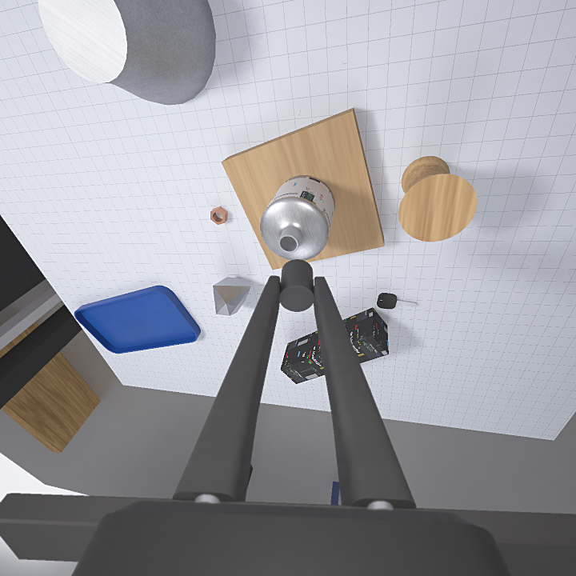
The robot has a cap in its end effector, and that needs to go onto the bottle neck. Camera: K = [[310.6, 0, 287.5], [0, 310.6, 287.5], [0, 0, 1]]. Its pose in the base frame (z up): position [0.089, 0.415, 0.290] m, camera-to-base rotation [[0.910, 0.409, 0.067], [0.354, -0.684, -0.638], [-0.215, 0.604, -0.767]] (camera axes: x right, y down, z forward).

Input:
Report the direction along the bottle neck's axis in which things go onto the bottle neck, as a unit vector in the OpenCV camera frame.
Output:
[0.21, -0.60, 0.77]
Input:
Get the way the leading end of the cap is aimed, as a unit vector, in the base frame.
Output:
[-0.17, -0.06, -0.98]
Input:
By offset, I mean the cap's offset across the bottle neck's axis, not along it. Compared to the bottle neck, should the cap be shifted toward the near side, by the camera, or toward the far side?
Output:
Toward the far side, 13 mm.
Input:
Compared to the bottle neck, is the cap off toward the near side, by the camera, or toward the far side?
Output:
Toward the near side, 13 mm.
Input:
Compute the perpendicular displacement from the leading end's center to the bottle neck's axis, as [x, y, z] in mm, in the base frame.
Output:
[-11.6, -13.3, 0.0]
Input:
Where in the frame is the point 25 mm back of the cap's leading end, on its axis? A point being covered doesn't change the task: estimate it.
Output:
(296, 298)
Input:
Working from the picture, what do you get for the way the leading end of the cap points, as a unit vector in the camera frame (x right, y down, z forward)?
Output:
[0.03, -0.62, 0.78]
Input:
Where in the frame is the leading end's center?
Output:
(297, 272)
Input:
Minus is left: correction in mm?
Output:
-13 mm
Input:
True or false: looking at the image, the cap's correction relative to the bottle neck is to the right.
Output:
False
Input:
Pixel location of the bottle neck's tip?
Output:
(288, 243)
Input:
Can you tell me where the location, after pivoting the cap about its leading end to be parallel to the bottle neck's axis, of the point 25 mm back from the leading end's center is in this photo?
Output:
(288, 297)
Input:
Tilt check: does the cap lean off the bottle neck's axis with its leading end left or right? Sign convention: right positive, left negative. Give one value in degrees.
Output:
-10
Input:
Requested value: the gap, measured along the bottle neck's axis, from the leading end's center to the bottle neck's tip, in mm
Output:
46 mm
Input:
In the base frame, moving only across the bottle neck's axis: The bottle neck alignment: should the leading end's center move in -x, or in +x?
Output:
-x
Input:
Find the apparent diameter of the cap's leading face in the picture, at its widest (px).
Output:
31 px
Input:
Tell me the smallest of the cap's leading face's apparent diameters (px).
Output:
26 px
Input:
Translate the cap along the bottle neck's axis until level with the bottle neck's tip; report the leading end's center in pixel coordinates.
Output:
(309, 236)
